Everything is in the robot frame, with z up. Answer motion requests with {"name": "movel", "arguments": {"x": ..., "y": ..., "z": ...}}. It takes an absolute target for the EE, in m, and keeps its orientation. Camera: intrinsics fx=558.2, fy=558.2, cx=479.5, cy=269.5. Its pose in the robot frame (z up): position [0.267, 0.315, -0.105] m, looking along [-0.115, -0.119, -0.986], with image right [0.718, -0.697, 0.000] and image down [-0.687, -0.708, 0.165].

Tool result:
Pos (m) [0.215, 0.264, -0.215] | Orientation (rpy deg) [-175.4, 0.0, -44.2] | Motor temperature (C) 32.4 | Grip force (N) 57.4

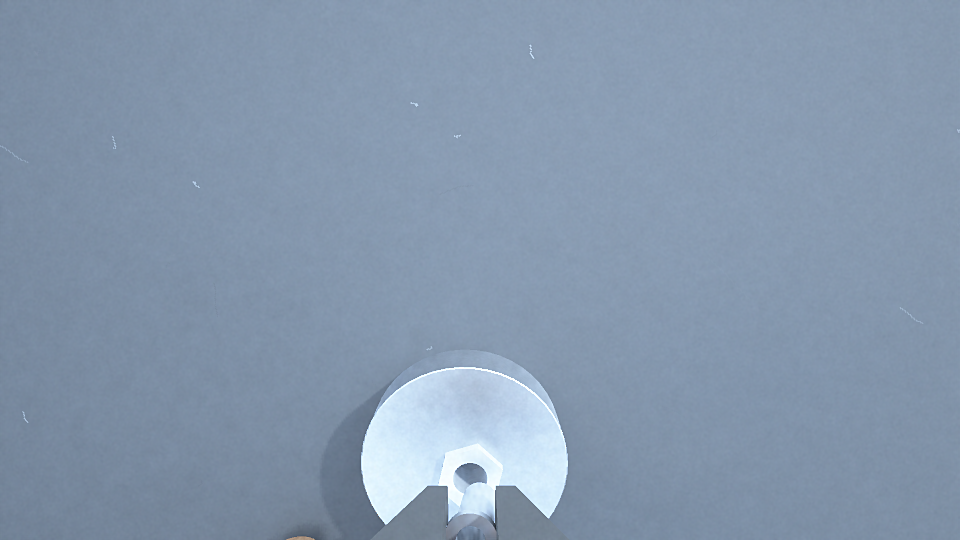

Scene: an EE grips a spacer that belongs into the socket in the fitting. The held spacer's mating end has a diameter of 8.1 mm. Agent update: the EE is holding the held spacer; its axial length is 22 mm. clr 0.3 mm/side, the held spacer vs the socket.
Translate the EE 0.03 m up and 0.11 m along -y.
{"name": "movel", "arguments": {"x": 0.215, "y": 0.154, "z": -0.185}}
